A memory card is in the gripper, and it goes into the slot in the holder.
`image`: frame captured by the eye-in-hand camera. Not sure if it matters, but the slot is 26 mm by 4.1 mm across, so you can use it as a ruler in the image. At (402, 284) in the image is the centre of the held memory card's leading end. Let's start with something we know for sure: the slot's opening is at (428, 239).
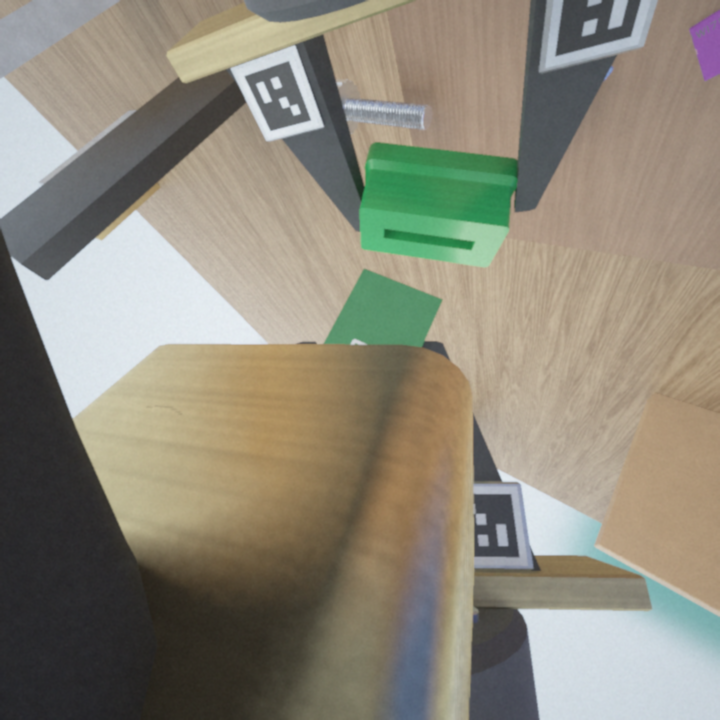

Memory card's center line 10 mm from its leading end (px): (388, 314)
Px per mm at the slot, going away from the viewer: 2.3
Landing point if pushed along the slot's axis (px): (409, 242)
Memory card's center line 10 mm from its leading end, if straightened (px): (397, 316)
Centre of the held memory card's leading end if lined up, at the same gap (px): (421, 283)
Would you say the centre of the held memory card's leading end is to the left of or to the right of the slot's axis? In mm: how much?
Left, 5.0 mm
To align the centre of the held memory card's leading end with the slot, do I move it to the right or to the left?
Right
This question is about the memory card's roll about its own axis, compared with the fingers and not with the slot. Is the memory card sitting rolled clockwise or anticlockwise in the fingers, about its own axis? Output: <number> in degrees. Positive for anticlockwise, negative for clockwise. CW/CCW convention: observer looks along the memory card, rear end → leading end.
0
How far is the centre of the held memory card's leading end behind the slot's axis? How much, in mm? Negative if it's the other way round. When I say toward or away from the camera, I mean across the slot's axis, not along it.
+2.3
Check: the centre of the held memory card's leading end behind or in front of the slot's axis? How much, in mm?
Behind, 2.3 mm
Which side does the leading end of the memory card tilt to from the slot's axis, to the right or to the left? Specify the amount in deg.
Right, 15°
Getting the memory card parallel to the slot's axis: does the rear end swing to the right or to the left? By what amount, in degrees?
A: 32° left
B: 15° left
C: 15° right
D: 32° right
C
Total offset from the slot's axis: 5.5 mm
